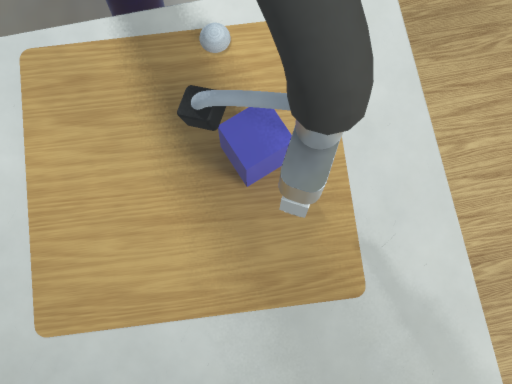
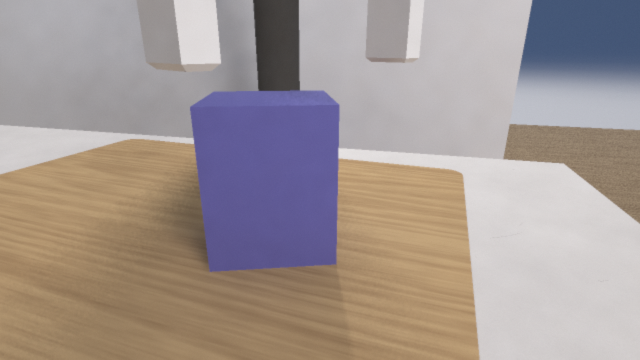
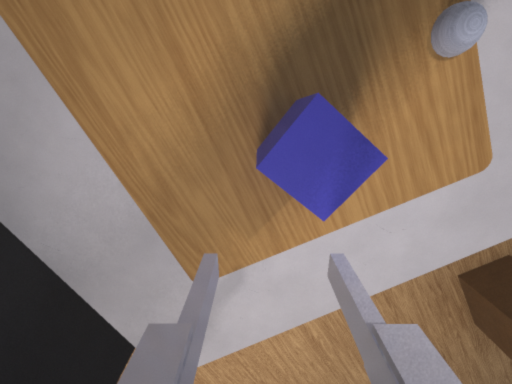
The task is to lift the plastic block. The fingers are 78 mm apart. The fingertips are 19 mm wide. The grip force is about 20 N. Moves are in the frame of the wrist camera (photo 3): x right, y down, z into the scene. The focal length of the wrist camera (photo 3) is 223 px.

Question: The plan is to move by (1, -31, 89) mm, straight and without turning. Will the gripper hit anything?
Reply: No
